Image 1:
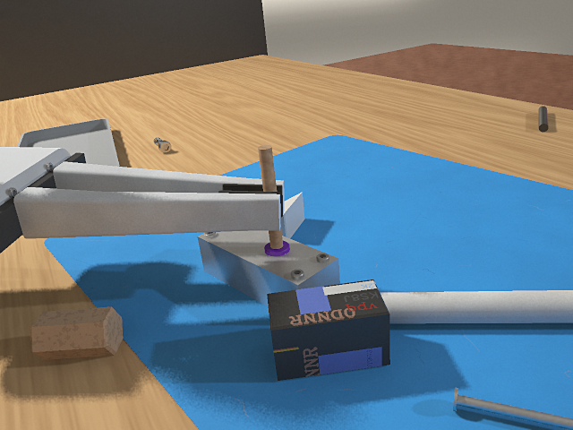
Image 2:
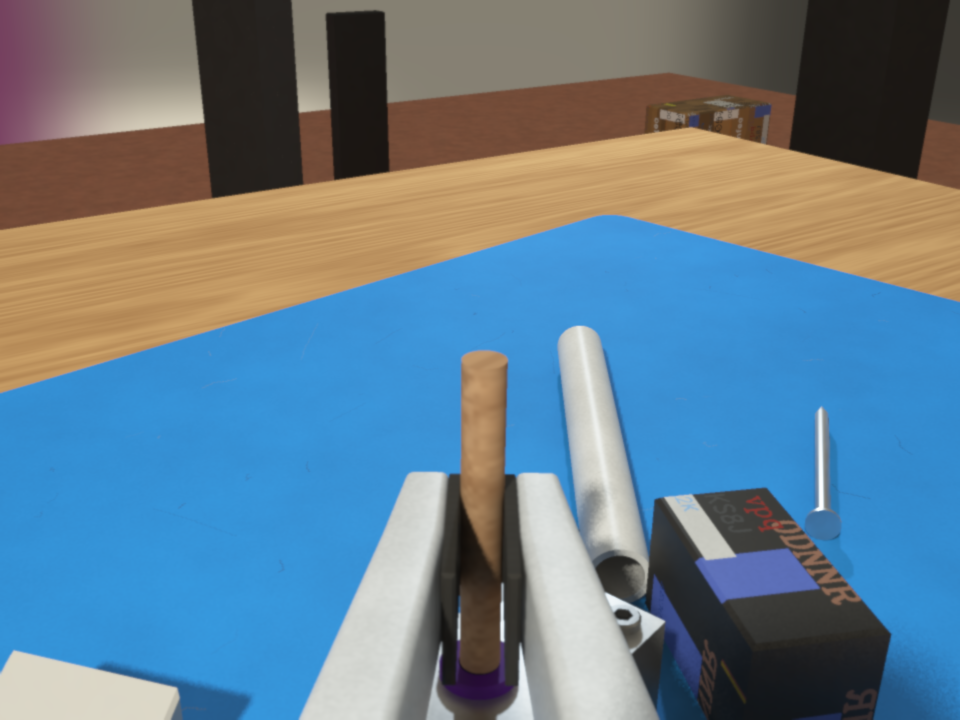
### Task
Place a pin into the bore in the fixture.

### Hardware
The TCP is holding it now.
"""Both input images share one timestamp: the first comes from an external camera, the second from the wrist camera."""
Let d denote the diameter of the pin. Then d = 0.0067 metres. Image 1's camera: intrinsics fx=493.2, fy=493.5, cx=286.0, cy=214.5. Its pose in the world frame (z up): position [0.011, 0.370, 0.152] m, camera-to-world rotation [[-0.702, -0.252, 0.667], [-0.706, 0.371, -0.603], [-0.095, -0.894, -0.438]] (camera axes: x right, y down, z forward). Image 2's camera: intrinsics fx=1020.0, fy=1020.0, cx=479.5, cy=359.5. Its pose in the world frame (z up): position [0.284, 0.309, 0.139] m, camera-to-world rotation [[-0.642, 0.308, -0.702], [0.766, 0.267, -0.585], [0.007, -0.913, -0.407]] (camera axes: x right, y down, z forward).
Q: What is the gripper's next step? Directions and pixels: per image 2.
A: It's lined up and straight, so push it straight in.

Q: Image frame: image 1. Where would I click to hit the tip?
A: (276, 245)

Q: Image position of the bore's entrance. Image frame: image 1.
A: (276, 246)

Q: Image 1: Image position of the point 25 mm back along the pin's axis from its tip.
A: (271, 202)

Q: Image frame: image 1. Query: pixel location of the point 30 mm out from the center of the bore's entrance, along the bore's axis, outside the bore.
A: (270, 193)

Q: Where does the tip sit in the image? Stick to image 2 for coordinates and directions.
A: (479, 659)

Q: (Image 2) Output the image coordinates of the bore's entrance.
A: (479, 660)

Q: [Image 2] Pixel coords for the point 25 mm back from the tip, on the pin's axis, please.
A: (481, 531)

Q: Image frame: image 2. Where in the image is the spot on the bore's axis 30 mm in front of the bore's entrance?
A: (480, 504)

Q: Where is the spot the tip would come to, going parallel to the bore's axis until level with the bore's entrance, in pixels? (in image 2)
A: (479, 660)

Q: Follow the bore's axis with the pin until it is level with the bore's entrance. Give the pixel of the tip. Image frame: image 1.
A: (276, 246)

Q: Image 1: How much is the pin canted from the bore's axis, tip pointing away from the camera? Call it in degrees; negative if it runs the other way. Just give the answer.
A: 0.3

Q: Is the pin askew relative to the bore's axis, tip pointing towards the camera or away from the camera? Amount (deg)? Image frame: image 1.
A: 0.3 deg away
